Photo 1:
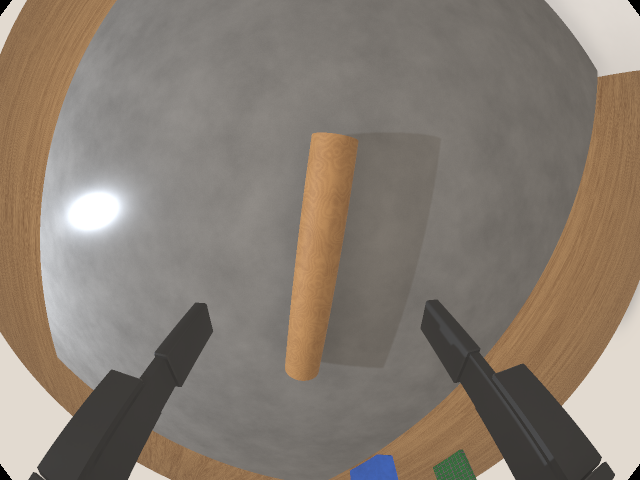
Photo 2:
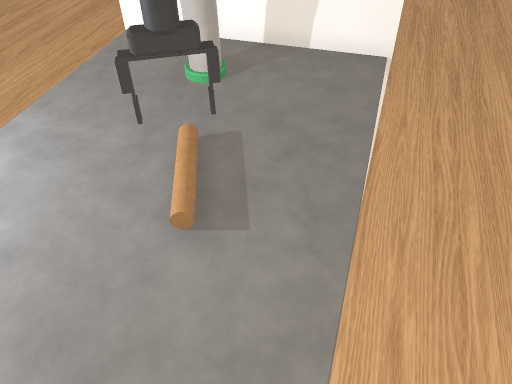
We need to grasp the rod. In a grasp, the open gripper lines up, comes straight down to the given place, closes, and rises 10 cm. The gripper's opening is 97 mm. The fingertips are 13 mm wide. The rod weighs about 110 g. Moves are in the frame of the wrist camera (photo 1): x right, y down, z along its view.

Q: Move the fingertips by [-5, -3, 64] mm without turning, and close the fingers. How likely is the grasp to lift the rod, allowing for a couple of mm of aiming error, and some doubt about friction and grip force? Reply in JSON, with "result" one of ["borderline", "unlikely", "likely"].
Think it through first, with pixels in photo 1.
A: Open fingertips: [242, 285] and [380, 284]
Their height above the table: 43 mm
Way in: clear.
Between the pads: nothing. They close 10 mm short of it.
Answer: {"result": "unlikely"}
